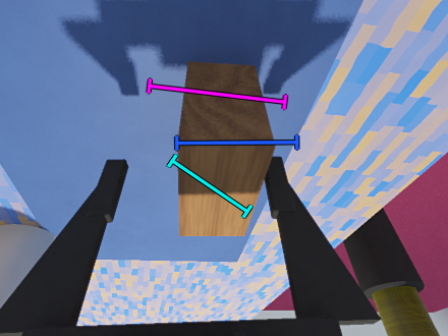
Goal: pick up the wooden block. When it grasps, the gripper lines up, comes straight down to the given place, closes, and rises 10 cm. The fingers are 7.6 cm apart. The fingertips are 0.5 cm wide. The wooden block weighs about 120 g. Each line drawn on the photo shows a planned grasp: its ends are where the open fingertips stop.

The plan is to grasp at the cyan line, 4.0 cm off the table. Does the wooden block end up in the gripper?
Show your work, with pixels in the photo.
Open fingertips: [172, 160] and [247, 211]
Way in: clear.
The fingers overlap it by 2.2 cm from their tips.
They meet a corner or a slope.
That's too steep for friction to hold.
Answer: No.
